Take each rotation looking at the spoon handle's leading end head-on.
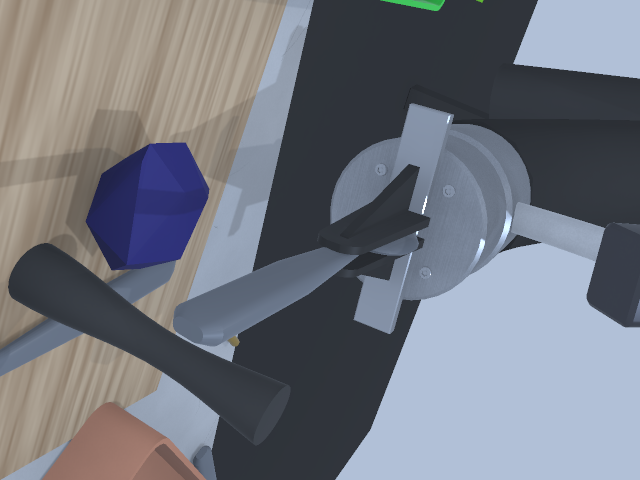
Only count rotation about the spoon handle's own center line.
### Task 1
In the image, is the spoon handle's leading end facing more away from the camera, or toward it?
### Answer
Toward
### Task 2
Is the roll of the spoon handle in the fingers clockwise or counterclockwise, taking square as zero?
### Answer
Clockwise
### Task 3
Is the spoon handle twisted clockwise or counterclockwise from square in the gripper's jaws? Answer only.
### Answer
Clockwise
